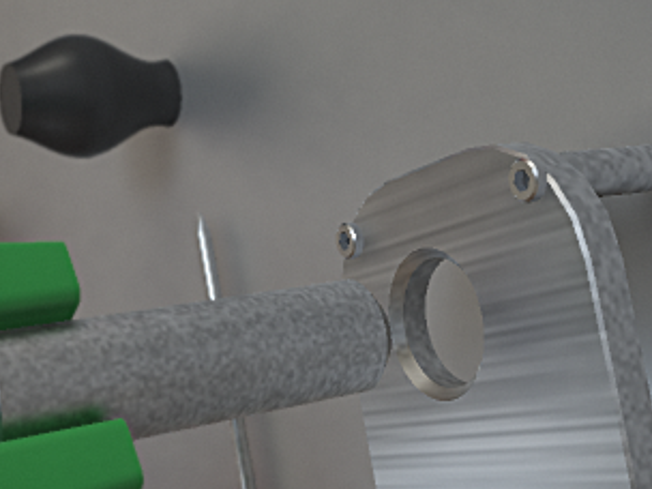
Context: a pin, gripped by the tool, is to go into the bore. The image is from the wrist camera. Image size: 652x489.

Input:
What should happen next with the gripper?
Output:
It's lined up and straight, so slide it straight in.
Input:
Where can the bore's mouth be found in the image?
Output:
(433, 324)
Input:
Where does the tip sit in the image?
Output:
(369, 332)
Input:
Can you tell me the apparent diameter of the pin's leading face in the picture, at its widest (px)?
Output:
75
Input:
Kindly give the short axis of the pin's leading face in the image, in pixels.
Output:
42
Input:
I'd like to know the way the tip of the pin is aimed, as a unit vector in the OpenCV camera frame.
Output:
[0.83, -0.12, 0.54]
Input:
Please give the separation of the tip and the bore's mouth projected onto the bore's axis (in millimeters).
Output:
9
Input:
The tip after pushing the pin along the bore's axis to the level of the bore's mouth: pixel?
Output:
(436, 321)
